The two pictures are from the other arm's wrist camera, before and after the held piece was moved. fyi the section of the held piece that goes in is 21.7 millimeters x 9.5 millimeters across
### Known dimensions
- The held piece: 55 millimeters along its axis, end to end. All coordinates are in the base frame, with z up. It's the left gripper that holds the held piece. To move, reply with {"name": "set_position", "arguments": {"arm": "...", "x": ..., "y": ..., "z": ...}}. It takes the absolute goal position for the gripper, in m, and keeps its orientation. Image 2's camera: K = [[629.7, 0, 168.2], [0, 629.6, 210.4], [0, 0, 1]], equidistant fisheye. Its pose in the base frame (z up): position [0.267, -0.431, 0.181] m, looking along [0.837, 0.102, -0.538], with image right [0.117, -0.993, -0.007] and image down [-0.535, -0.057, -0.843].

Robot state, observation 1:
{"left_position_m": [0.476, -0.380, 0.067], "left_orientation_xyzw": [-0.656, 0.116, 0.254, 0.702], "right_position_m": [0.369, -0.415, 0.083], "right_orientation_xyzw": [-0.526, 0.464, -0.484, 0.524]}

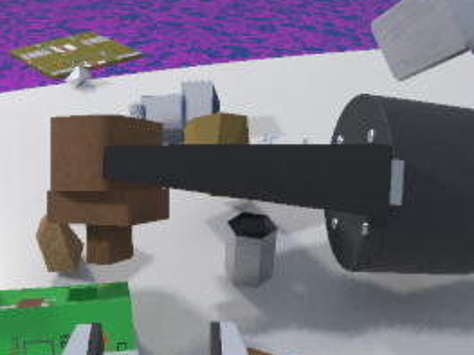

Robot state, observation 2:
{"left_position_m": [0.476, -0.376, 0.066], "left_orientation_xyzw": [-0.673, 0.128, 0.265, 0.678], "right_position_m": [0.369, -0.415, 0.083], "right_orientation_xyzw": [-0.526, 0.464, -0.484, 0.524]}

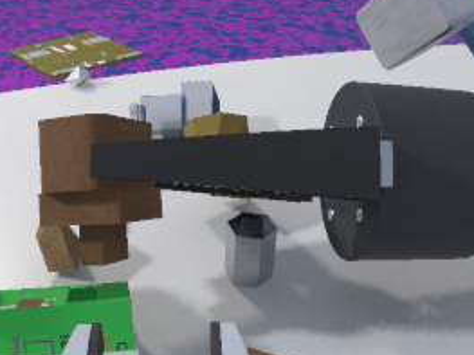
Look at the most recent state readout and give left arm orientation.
[-0.673, 0.128, 0.265, 0.678]

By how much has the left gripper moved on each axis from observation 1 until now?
[0.000, 0.004, -0.001]

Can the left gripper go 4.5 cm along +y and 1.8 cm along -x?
{"name": "set_position", "arguments": {"arm": "left", "x": 0.458, "y": -0.331, "z": 0.066}}
